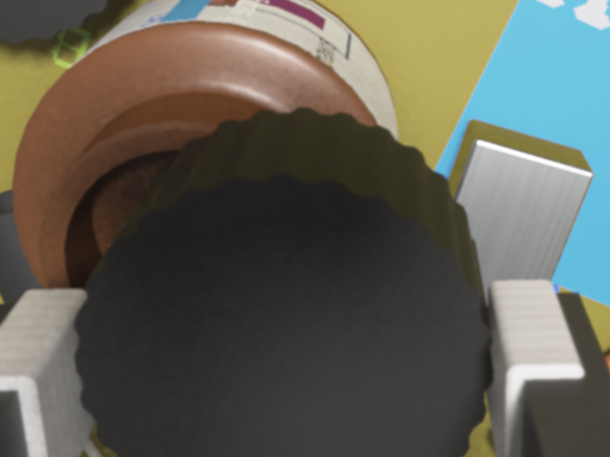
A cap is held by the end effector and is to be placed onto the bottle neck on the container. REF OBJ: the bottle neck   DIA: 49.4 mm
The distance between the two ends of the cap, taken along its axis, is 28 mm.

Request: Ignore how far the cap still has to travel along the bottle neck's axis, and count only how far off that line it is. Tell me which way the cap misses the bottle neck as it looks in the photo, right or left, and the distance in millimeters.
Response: Right, 18 millimeters
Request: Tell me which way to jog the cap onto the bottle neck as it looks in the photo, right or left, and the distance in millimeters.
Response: Left, 18 millimeters
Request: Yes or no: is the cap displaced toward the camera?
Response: Yes
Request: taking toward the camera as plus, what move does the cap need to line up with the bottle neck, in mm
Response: -8 mm
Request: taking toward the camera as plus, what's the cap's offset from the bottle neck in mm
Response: +8 mm
